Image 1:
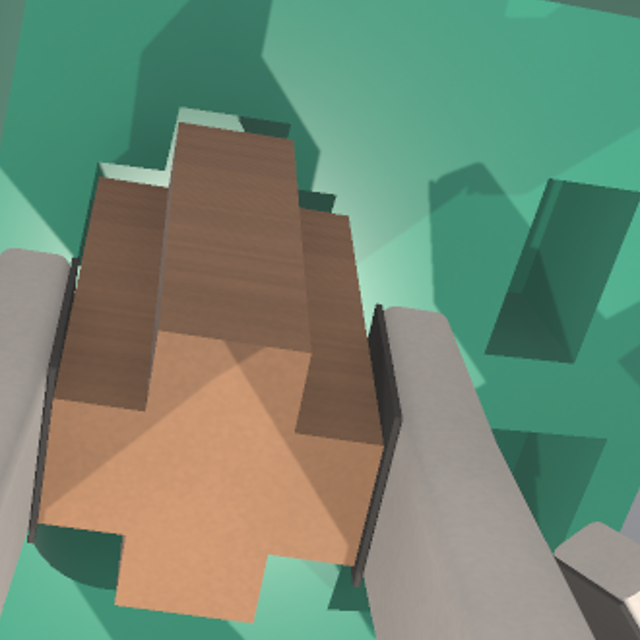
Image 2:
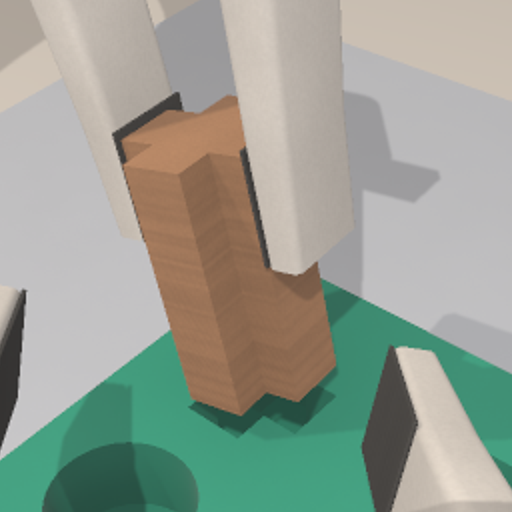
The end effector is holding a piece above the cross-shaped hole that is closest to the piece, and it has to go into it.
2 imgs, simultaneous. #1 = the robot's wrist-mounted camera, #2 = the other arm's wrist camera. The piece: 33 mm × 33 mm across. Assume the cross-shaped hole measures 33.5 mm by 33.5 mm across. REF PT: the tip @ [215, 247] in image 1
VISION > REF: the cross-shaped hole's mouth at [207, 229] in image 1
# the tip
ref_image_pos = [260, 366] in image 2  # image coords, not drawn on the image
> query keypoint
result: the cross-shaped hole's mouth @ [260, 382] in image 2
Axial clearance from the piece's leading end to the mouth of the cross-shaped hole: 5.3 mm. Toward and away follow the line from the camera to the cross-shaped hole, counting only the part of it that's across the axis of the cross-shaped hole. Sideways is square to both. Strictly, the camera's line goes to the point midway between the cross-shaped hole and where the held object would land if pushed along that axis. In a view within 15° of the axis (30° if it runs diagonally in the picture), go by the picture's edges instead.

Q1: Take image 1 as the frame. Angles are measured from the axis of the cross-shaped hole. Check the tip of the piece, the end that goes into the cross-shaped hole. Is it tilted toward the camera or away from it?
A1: Away from it

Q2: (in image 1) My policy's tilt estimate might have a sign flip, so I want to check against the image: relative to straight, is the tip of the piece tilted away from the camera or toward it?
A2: The tip is tilted away from the camera.

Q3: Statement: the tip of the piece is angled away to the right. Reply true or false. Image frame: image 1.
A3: true

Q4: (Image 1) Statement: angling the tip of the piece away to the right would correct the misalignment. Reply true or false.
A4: false

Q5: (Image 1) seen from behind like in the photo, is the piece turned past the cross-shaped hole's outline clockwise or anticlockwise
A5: anticlockwise

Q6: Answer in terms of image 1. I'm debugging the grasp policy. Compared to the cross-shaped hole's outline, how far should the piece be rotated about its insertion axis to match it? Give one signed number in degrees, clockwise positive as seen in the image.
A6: 4°
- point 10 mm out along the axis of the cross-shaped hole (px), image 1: [222, 264]
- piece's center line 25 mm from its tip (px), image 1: [213, 333]
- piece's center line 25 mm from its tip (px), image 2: [238, 274]
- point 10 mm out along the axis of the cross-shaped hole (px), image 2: [258, 351]
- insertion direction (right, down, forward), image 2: [0.05, 0.69, 0.72]
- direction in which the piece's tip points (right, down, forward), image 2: [0.21, 0.78, 0.59]
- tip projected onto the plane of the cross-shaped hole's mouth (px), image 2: [260, 382]
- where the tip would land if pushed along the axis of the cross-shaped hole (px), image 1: [208, 229]
